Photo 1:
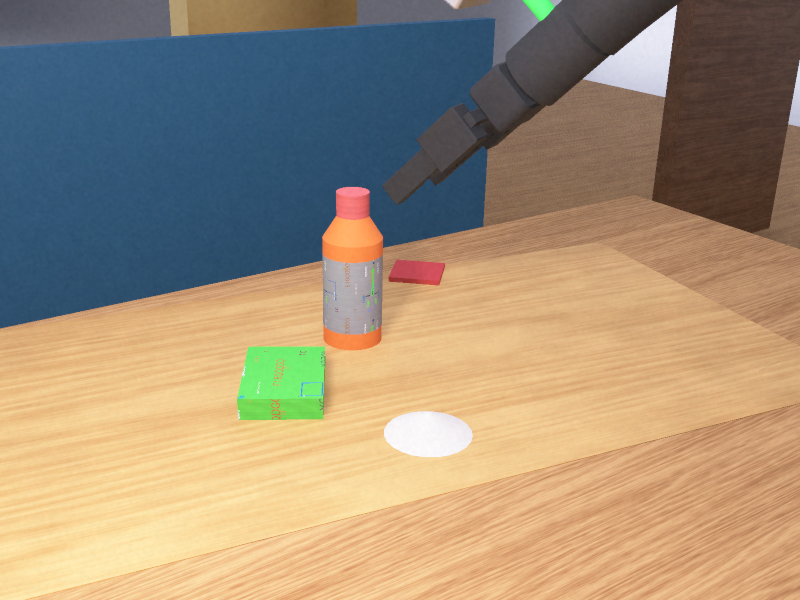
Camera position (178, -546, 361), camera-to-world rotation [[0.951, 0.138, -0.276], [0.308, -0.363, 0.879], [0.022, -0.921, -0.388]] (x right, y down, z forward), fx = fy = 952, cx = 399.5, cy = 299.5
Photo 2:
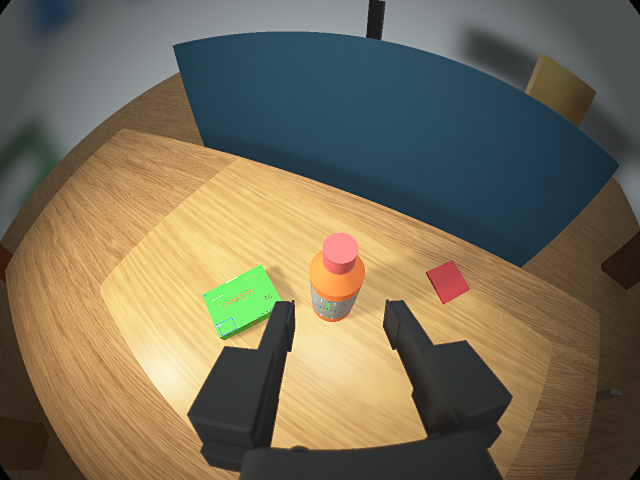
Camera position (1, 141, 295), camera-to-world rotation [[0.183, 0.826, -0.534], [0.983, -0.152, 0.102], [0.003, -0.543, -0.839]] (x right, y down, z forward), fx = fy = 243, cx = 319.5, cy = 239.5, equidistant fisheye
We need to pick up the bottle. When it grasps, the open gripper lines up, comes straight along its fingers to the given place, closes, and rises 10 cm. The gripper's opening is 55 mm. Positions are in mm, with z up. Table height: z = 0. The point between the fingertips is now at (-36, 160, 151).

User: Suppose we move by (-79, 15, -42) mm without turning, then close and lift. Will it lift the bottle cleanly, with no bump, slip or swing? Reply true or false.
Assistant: true
